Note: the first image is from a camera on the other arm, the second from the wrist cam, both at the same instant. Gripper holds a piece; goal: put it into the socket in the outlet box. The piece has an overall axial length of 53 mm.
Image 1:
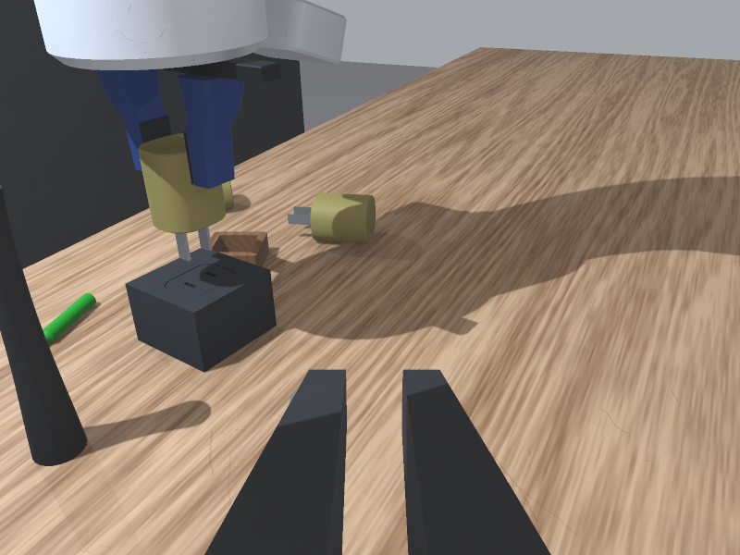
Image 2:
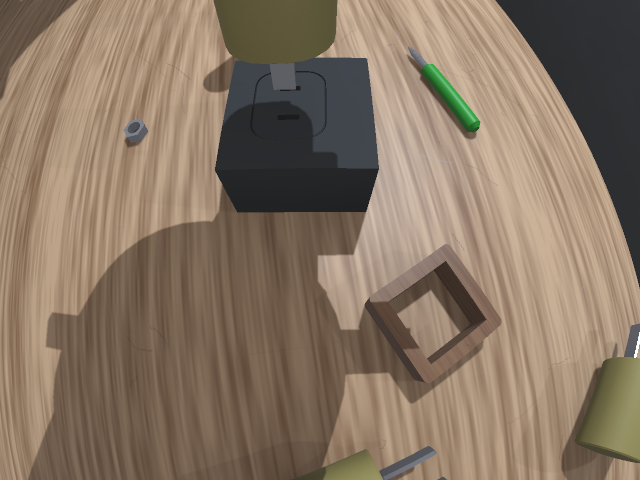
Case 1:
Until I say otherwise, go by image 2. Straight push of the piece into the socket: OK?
Yes. It's lined up and straight, so push it straight in.
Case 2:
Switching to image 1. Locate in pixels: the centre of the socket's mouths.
[200, 279]
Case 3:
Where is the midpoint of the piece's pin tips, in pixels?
[196, 254]
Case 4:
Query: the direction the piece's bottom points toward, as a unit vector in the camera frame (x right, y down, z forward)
[0.03, 0.88, 0.47]
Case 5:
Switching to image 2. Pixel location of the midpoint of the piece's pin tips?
[286, 73]
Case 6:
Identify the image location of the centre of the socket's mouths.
[289, 102]
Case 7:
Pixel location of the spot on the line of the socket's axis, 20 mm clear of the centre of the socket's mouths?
[284, 57]
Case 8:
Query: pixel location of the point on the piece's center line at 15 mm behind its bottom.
[282, 34]
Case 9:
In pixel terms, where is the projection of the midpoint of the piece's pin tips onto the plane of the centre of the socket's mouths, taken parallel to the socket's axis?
[289, 102]
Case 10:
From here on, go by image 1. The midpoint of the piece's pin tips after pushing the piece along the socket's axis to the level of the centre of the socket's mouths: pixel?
[200, 279]
